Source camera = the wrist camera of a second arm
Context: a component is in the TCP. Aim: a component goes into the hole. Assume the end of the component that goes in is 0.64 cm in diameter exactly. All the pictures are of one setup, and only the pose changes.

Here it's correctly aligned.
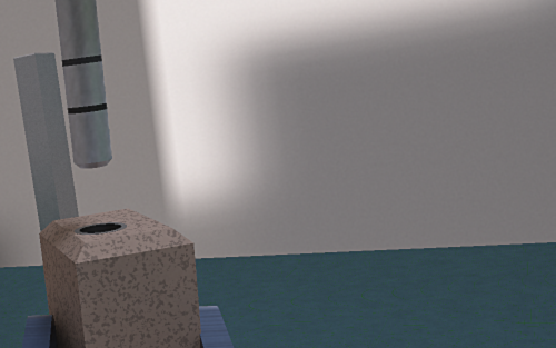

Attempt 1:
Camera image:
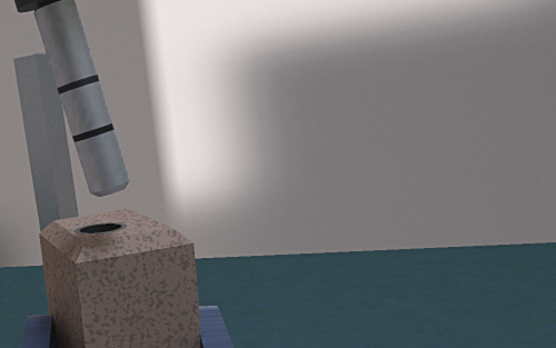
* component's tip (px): (111, 192)
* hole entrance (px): (100, 228)

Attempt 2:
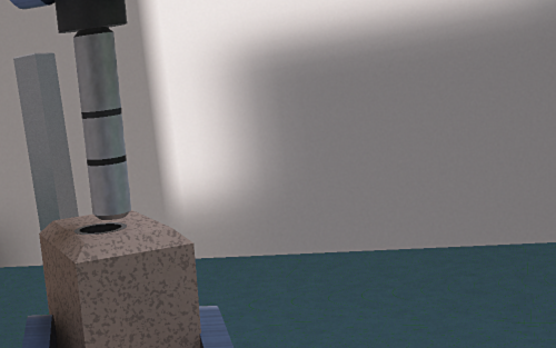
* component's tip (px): (112, 217)
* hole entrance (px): (100, 228)

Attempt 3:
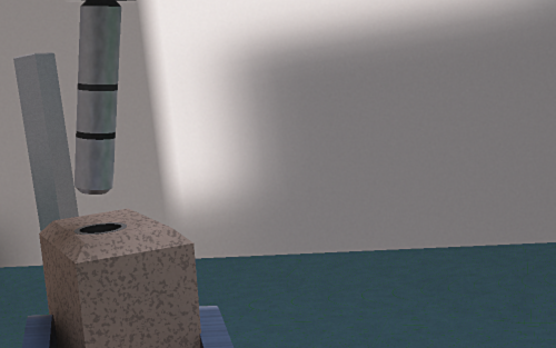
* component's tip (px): (93, 191)
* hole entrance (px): (100, 228)

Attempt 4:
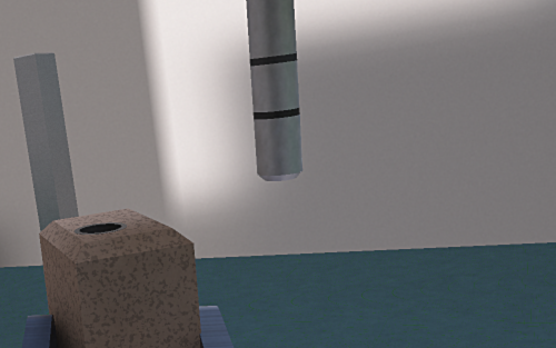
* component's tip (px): (280, 178)
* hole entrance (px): (100, 228)

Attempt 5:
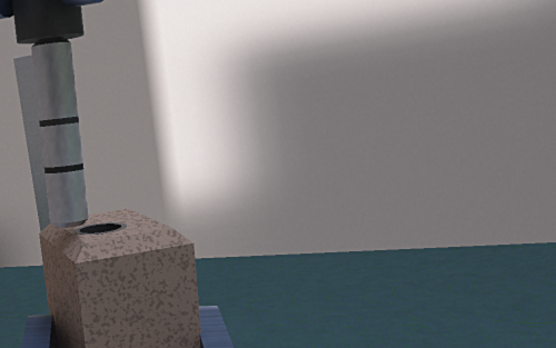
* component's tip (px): (69, 225)
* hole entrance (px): (100, 228)
